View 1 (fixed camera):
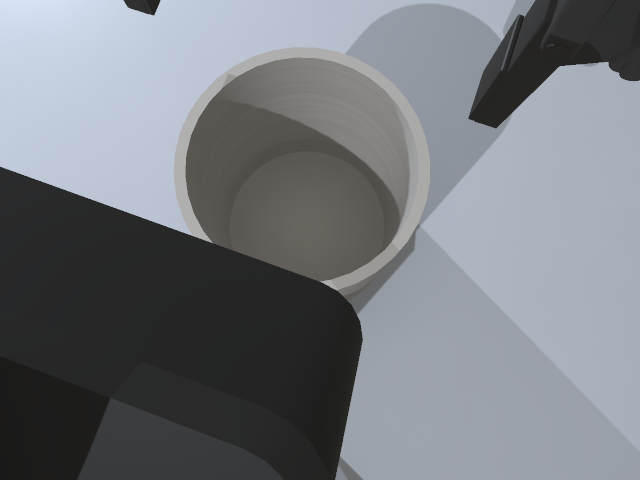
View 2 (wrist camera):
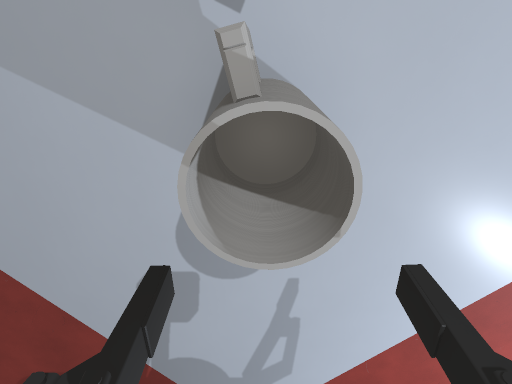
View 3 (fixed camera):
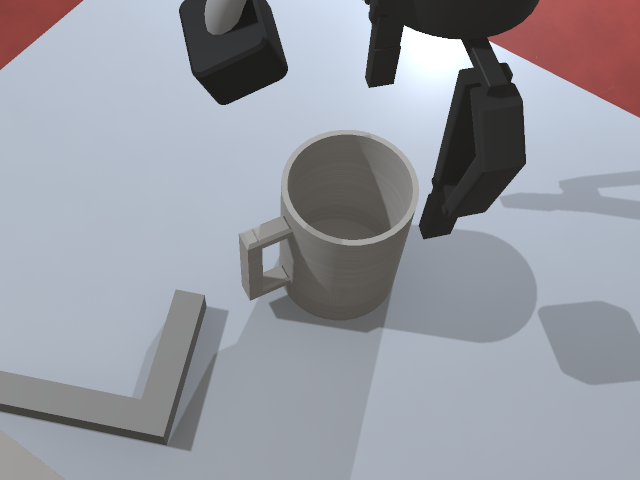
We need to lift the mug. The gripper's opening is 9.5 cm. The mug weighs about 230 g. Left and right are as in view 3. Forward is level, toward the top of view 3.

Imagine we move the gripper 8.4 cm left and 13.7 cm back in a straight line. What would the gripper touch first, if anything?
Nothing
